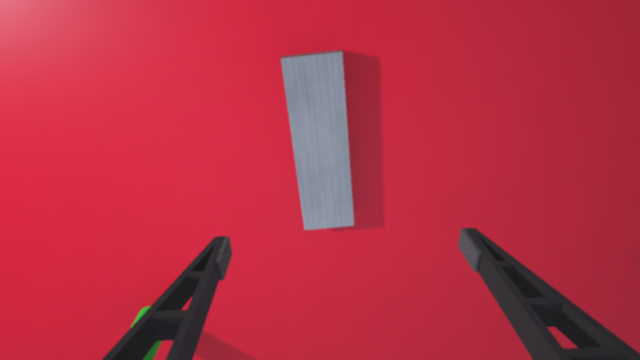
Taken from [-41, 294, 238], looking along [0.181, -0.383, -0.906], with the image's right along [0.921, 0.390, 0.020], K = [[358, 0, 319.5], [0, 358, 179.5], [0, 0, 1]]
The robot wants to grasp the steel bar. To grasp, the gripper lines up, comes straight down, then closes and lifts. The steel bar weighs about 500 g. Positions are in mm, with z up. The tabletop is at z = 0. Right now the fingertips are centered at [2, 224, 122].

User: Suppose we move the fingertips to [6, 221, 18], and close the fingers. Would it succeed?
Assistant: No
